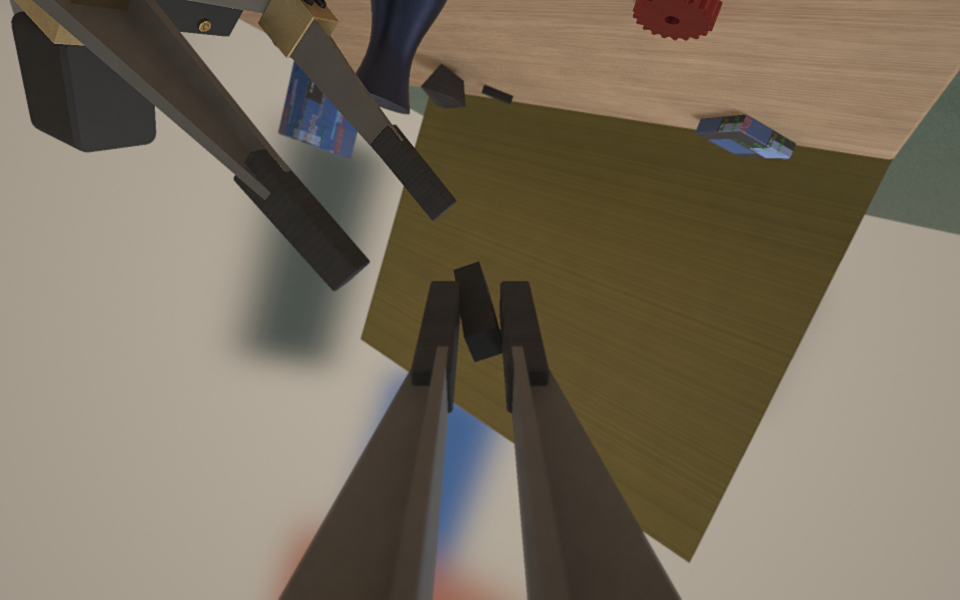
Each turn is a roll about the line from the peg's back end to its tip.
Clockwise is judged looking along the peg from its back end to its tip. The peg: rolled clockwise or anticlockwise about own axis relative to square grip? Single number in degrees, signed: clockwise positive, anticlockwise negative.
-17.5
